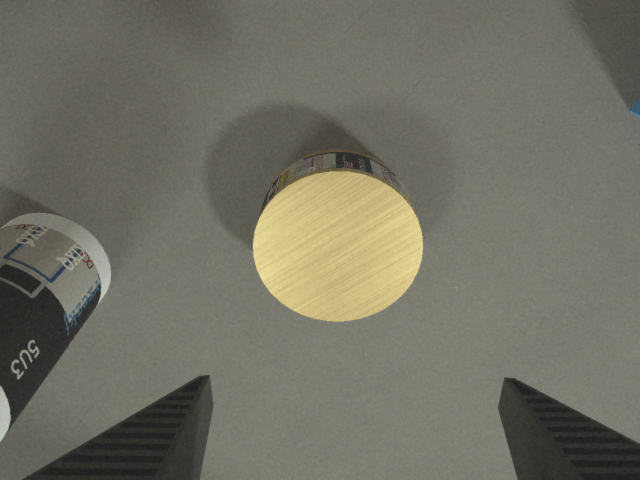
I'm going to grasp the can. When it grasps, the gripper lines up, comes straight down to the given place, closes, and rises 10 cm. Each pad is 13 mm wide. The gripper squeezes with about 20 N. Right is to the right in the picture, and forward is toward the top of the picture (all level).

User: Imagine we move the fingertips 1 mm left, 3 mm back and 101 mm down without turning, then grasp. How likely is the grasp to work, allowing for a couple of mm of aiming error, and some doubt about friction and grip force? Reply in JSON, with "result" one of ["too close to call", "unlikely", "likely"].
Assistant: {"result": "too close to call"}

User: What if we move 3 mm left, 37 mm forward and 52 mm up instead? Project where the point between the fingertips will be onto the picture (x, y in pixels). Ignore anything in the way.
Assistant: [358, 435]

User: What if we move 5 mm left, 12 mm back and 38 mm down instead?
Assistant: [336, 347]

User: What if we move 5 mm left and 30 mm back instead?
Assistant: [338, 457]
